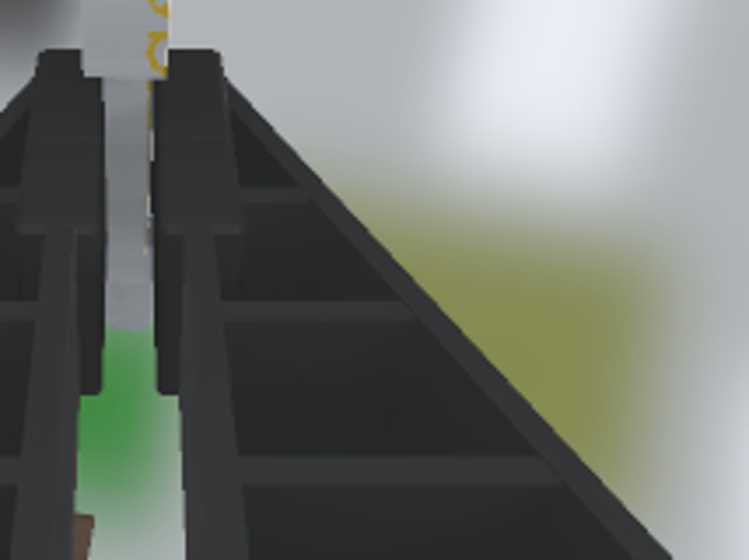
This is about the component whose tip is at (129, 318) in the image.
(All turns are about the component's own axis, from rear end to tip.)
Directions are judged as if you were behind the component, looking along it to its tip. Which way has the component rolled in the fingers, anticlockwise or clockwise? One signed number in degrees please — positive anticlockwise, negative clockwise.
-3
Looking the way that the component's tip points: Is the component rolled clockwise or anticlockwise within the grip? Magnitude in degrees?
clockwise, 3 deg
